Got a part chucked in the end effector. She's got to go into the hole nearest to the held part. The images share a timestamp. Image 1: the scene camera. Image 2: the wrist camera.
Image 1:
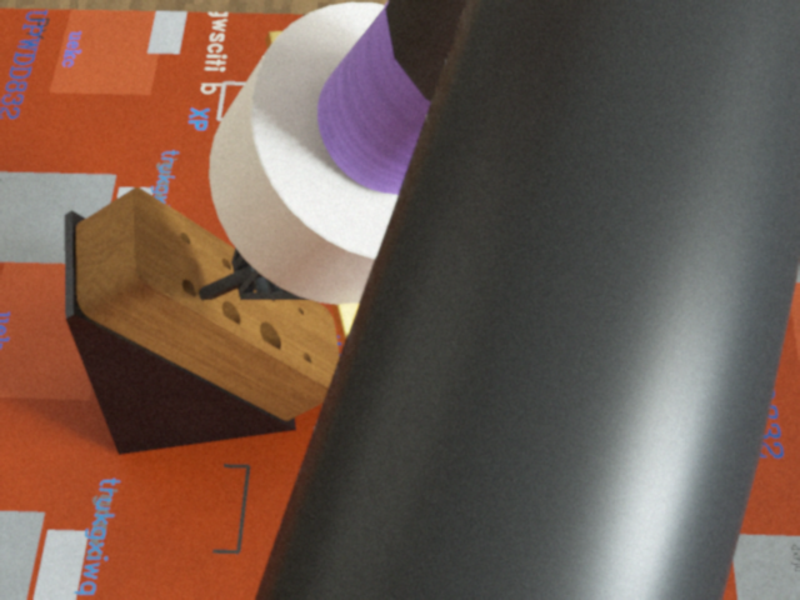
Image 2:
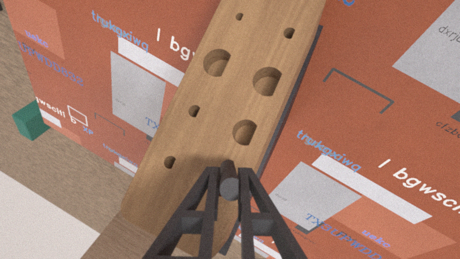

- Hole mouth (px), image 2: (221,186)
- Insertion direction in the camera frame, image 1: [-0.81, 0.43, 0.40]
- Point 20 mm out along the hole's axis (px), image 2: (212,186)

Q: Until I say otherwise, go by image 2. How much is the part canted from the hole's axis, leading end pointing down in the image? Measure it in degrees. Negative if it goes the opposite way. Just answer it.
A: -15.4

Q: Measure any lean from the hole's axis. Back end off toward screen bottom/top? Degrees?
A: Toward screen bottom, 15.4°
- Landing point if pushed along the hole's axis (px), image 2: (229,168)

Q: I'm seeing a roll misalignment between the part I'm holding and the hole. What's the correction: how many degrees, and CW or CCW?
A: 23.6° CW

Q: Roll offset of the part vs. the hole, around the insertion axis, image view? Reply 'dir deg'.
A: ccw 23.6
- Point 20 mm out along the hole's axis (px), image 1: (228,266)
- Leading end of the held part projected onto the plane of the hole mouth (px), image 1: (203,296)
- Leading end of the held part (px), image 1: (206,295)
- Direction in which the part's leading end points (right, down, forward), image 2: [-0.03, -0.06, 1.00]
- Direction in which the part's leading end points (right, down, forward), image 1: [-0.71, 0.27, 0.65]
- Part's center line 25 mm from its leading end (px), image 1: (246,276)

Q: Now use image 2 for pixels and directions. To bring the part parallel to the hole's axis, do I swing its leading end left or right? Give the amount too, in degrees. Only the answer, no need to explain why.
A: Right, 9.0°
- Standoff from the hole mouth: 1.5 mm
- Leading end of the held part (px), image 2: (228,168)
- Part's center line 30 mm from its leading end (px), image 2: (231,187)
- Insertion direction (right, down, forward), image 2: [0.13, 0.21, 0.97]

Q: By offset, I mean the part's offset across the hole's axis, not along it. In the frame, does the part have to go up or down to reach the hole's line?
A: It has to go down in the frame.

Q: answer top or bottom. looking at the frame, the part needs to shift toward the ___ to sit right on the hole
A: bottom
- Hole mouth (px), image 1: (189,288)

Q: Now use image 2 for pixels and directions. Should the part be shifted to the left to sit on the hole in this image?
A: Yes

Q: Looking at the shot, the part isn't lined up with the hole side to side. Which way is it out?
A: Right

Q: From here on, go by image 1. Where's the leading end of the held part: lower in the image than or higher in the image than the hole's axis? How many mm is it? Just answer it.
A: Lower, 5.4 mm

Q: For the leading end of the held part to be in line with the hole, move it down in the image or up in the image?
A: Up
